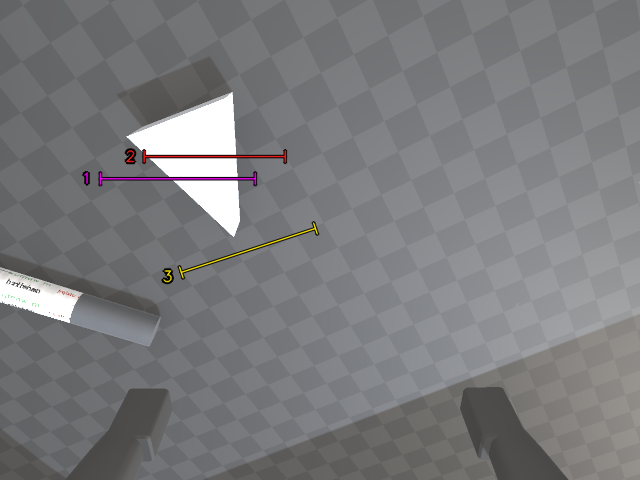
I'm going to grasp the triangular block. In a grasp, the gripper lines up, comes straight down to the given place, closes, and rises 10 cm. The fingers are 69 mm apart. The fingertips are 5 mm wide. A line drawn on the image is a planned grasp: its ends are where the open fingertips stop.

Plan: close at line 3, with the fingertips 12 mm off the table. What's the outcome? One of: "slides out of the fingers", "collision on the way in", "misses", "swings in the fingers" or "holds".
misses
